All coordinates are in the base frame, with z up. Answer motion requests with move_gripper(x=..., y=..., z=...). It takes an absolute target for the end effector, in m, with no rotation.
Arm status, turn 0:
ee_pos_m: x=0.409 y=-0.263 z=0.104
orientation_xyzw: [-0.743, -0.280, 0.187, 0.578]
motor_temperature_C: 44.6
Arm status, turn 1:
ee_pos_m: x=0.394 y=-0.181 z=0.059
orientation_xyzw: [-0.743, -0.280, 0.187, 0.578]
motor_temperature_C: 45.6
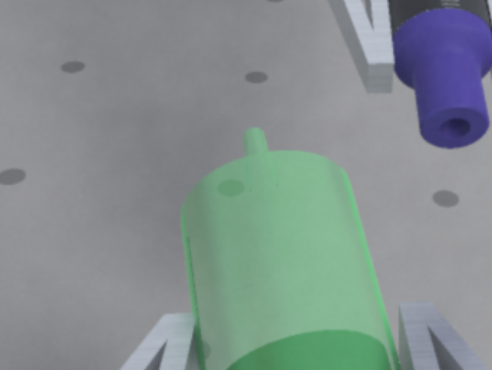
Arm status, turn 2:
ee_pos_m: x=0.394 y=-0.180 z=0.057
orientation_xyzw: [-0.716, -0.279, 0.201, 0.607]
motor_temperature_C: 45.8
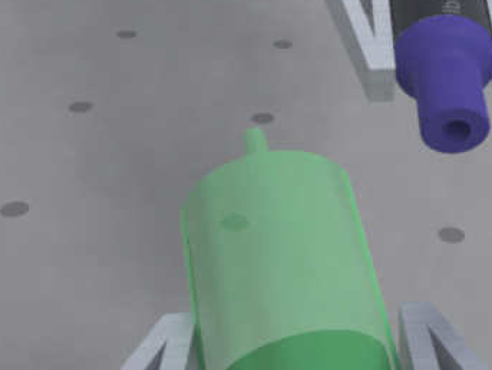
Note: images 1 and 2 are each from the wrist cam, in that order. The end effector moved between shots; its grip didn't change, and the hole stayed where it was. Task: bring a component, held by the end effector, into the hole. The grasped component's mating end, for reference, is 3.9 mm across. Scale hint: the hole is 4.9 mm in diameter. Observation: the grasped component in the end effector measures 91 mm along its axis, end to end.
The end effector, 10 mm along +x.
move_gripper(x=0.404, y=-0.180, z=0.057)
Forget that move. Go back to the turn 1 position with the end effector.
move_gripper(x=0.394, y=-0.181, z=0.059)
